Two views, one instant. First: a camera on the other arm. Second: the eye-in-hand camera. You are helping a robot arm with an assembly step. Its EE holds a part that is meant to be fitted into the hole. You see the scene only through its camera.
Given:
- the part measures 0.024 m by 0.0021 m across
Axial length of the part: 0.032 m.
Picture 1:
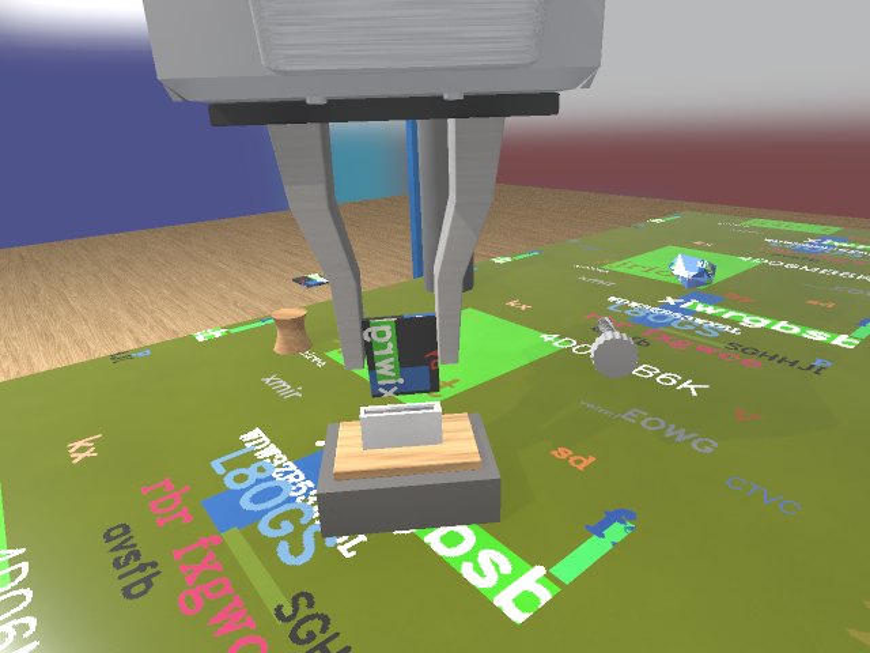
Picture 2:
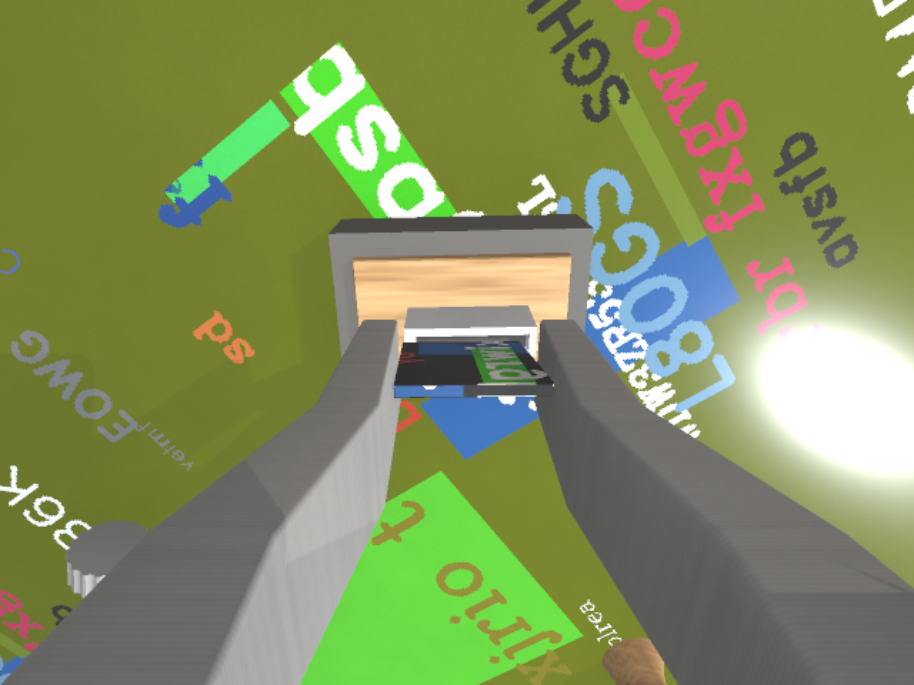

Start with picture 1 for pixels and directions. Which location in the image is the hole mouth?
x=400, y=409

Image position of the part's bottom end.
x=406, y=393

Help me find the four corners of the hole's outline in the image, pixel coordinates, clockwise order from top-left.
x=366, y=409, x=434, y=404, x=434, y=408, x=366, y=413

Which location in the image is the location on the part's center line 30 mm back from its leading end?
x=399, y=321

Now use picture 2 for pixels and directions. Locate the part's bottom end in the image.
x=461, y=346

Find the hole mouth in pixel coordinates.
x=470, y=343

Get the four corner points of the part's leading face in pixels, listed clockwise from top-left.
x=402, y=342, x=518, y=340, x=518, y=350, x=403, y=352

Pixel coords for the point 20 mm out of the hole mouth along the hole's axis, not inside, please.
x=475, y=385

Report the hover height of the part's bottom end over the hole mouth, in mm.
7.6 mm

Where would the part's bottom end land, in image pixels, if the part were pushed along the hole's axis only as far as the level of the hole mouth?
x=460, y=332

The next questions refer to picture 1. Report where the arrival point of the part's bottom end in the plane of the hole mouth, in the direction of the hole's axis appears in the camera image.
x=407, y=412

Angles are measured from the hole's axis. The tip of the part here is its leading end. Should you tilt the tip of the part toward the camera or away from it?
toward

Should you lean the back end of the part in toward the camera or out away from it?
away

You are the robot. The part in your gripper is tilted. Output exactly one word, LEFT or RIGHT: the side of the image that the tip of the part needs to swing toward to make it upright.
LEFT

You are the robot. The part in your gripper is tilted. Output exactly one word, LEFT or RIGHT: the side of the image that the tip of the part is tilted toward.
RIGHT

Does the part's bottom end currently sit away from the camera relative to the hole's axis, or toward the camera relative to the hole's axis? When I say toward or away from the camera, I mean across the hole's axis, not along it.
Toward

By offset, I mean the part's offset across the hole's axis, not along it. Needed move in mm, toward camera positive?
-2.6 mm

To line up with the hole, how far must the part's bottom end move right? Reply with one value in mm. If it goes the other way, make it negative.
-2.3

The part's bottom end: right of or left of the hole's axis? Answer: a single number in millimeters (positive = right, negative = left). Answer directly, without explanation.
+2.3

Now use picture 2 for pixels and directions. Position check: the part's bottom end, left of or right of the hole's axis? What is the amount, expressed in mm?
Left, 2.1 mm
